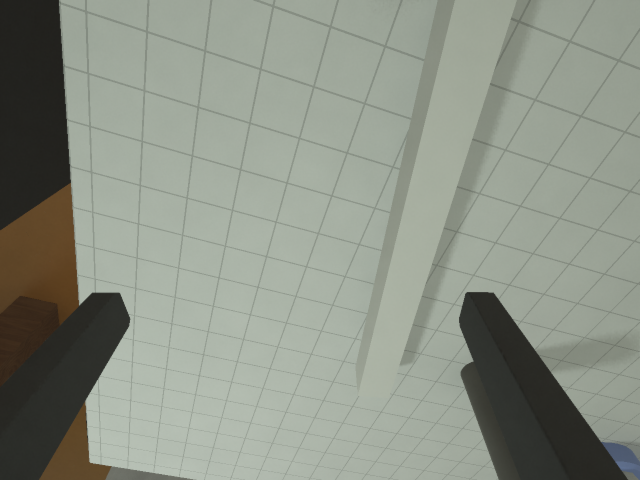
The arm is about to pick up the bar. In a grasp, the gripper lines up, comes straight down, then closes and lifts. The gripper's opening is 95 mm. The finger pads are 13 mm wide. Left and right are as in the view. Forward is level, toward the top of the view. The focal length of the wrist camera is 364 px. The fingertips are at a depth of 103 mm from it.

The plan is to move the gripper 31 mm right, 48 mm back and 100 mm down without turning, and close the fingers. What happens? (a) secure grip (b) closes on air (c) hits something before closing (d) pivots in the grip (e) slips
a
